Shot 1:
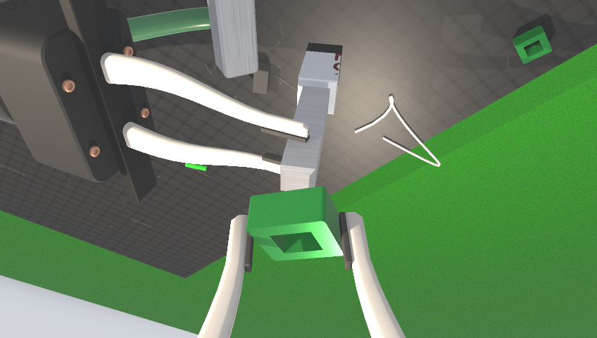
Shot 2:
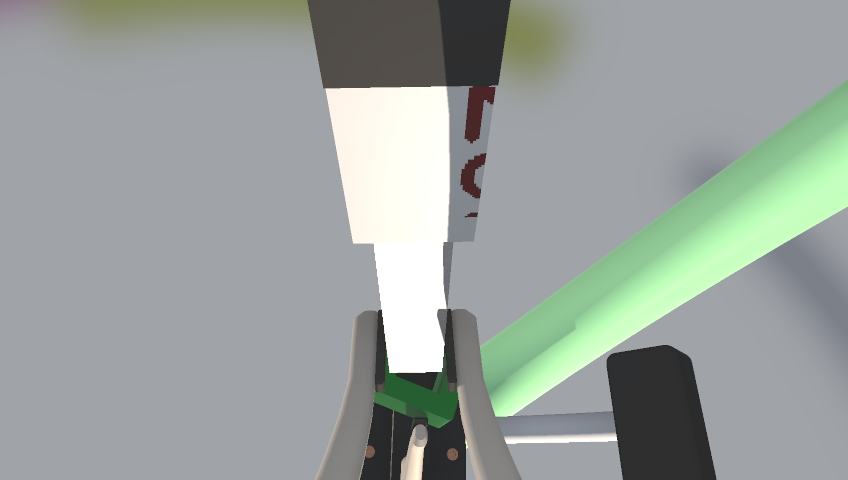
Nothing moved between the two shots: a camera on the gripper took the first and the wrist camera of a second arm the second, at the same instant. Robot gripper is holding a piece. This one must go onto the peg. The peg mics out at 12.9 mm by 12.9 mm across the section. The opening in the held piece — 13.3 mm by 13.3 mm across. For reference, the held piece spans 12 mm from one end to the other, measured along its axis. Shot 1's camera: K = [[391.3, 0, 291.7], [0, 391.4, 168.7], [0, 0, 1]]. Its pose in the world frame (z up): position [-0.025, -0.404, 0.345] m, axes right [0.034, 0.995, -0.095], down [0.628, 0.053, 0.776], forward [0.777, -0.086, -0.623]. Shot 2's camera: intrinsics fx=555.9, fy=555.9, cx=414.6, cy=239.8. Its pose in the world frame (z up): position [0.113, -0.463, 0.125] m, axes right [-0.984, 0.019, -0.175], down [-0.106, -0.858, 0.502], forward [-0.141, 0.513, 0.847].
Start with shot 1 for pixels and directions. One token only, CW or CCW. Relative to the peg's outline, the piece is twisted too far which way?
CCW

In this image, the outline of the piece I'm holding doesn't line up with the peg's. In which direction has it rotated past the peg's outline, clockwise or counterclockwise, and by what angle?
Counterclockwise, 19°.

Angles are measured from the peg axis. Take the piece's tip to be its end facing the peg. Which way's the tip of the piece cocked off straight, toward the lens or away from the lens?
Toward

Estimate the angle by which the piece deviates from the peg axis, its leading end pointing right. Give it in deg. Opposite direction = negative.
-7

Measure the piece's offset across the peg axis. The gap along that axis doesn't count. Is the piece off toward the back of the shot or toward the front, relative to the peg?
Toward the front

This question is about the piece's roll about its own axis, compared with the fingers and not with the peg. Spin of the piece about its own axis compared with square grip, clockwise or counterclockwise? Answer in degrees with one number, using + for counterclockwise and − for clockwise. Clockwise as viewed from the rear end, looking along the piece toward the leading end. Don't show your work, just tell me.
18

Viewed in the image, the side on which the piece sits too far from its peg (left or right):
Right

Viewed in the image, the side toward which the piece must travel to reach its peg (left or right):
Left
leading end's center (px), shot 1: (298, 209)
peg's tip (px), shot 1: (296, 183)
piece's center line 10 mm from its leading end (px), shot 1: (297, 237)
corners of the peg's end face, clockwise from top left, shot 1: (284, 173), (309, 176), (308, 193), (284, 190)
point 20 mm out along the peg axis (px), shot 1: (287, 224)
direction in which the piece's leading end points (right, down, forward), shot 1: [0.06, -0.82, 0.58]
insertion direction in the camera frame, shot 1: [0.16, -0.64, 0.75]
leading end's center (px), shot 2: (424, 362)
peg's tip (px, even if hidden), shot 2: (415, 351)
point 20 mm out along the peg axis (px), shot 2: (415, 379)
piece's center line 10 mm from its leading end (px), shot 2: (416, 372)
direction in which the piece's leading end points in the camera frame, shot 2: [0.23, -0.46, -0.85]
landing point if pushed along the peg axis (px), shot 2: (424, 340)
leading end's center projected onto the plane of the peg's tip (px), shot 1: (304, 179)
